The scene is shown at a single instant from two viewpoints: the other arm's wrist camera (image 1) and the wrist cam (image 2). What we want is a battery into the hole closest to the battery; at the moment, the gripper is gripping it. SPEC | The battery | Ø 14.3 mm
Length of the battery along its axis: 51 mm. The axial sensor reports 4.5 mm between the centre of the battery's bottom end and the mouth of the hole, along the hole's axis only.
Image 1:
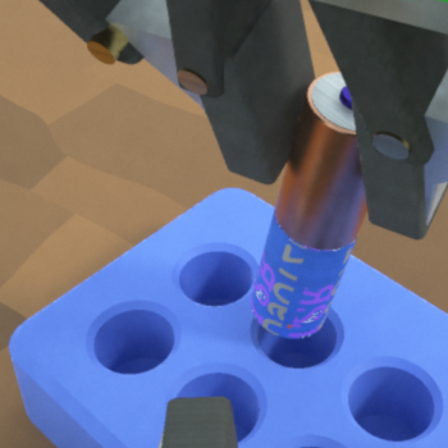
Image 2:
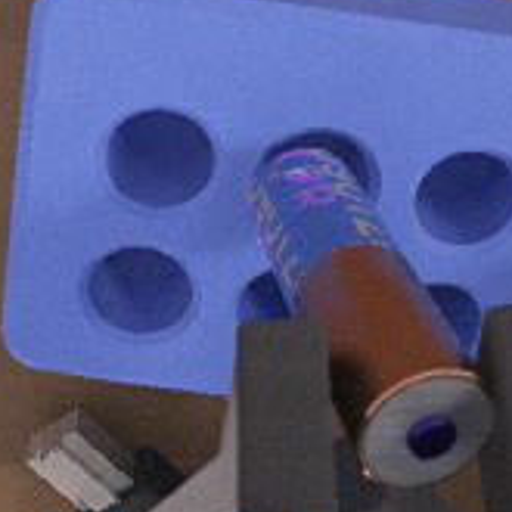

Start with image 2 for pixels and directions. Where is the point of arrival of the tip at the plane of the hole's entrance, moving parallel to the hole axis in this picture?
x=298, y=180

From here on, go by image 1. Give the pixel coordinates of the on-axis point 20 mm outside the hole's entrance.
x=301, y=254

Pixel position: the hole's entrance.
x=297, y=330

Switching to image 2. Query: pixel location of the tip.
x=300, y=196

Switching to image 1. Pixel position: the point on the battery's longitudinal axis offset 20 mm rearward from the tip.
x=311, y=236

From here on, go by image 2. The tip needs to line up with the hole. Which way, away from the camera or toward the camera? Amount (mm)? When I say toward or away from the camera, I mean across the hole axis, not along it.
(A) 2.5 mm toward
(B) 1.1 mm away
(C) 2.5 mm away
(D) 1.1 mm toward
B

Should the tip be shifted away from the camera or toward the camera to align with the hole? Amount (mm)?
away, 1.1 mm

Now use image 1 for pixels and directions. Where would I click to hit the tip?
x=288, y=306

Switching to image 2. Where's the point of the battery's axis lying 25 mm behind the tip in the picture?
x=355, y=297

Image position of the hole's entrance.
x=317, y=185

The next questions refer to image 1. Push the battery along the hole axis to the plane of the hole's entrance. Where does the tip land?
x=287, y=322

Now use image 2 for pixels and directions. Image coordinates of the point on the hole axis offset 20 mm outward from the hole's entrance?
x=329, y=263

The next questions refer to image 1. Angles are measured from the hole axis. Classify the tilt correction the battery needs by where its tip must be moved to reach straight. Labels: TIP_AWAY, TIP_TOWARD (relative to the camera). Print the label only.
TIP_TOWARD
